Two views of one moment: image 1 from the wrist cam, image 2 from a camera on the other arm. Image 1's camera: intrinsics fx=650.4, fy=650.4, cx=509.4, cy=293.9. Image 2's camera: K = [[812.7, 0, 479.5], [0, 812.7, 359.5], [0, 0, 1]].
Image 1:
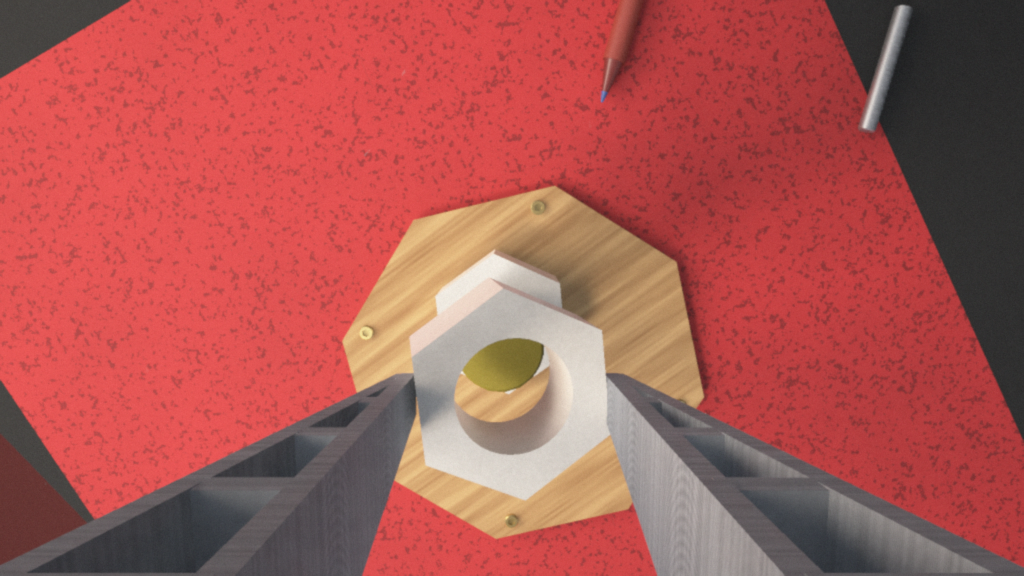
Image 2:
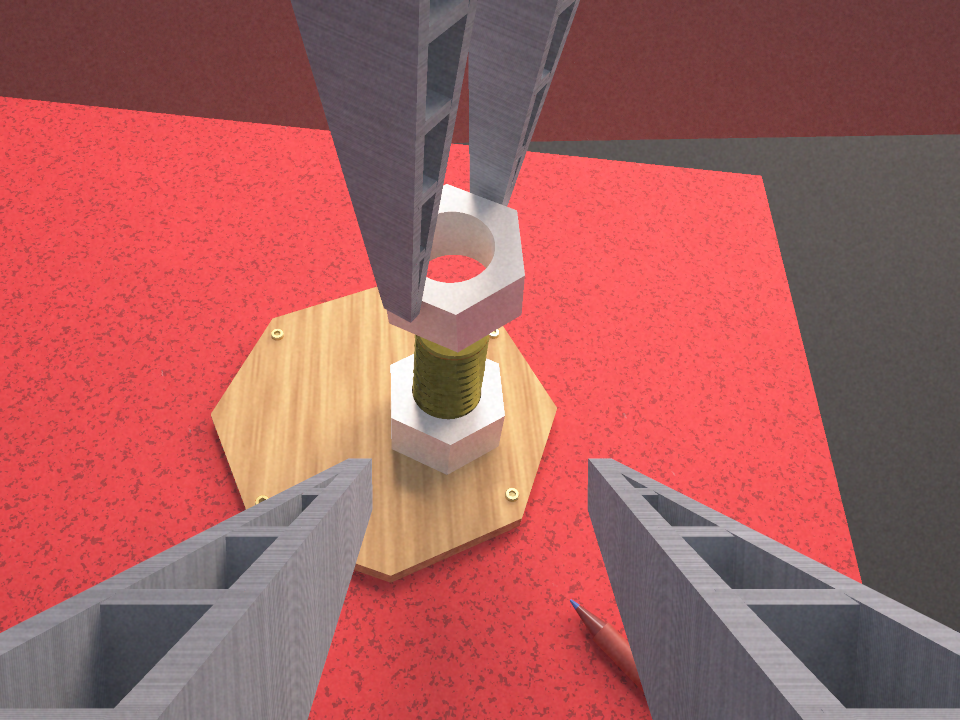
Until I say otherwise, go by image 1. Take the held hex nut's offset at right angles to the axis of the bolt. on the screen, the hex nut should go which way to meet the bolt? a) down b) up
b
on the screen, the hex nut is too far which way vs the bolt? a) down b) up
a
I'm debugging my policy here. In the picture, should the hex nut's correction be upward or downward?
Upward
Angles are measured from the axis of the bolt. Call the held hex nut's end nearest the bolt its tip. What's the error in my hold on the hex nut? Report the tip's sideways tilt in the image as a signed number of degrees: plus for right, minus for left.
-10°
